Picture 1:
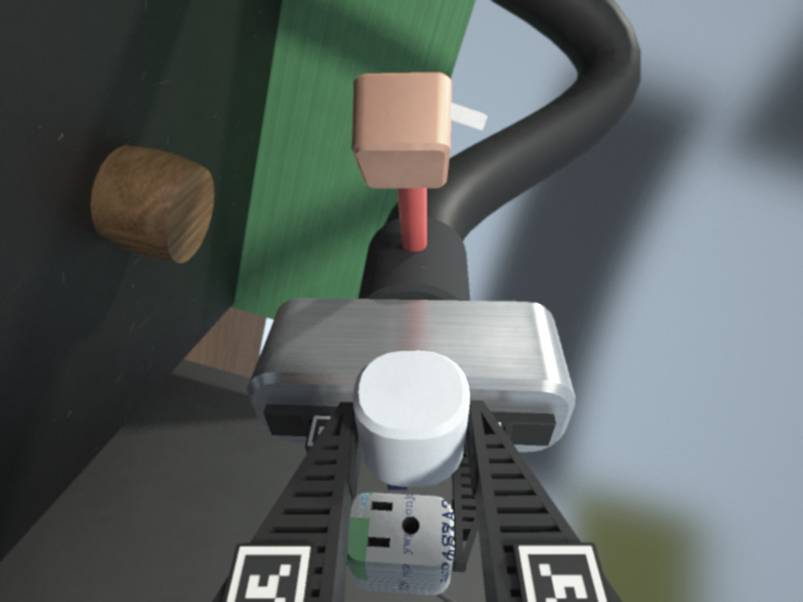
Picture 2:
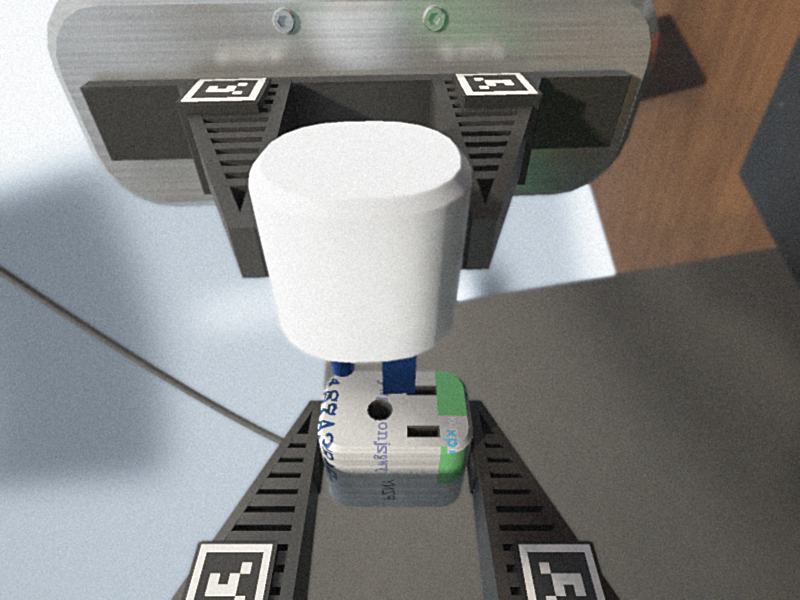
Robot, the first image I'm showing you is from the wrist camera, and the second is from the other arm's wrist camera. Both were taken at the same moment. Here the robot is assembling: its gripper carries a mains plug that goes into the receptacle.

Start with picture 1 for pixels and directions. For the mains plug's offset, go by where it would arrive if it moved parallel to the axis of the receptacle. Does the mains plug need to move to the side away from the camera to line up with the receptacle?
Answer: No
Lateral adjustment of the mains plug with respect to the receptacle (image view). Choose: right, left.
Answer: Left
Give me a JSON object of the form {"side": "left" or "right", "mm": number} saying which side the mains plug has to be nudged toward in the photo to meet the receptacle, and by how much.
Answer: {"side": "left", "mm": 7.6}
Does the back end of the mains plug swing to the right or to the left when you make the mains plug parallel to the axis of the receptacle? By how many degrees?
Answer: 0 degrees
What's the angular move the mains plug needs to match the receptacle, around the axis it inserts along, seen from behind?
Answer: 4 degrees clockwise
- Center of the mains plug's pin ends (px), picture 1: (412, 469)
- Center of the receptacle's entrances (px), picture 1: (394, 524)
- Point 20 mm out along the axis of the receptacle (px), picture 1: (391, 500)
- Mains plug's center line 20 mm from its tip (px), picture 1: (412, 438)
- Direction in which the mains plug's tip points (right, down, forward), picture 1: [0.04, 0.72, 0.69]
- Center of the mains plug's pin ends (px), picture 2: (372, 368)
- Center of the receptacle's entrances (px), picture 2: (402, 409)
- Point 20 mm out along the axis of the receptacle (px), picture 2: (403, 358)
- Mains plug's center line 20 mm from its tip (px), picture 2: (368, 294)
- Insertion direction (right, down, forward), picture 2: [0.00, 0.74, 0.67]
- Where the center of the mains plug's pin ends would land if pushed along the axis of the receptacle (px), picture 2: (375, 437)
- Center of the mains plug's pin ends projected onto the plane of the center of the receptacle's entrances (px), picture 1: (413, 502)
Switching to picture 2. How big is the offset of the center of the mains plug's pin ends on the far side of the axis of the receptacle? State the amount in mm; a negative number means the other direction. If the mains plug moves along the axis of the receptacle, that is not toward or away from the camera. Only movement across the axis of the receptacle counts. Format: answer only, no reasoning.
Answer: -8.0
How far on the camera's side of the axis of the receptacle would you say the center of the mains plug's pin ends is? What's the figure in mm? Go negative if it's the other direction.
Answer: 8.0
